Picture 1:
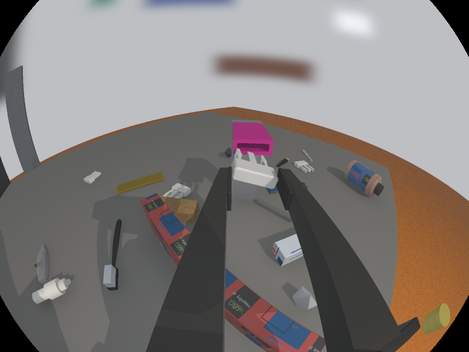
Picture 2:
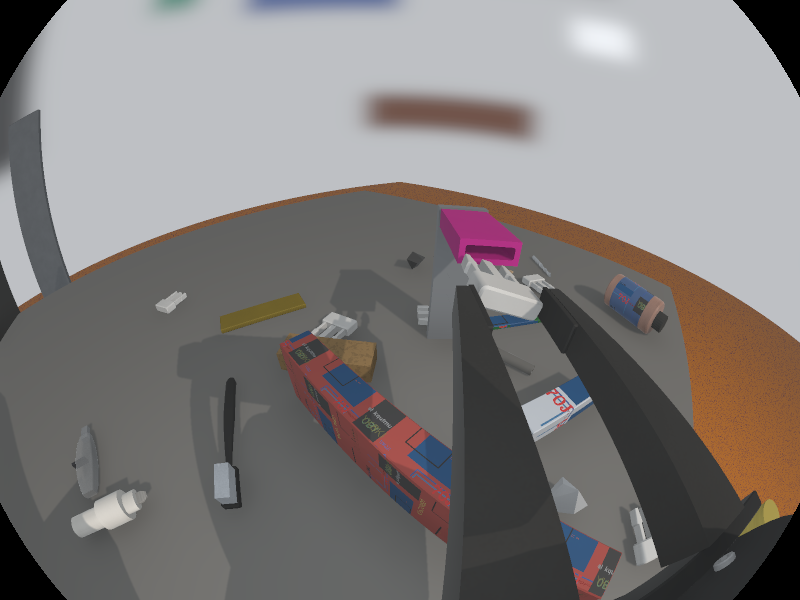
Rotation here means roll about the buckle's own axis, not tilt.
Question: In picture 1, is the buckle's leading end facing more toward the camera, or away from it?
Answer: away
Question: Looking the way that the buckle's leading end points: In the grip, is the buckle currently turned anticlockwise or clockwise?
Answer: clockwise
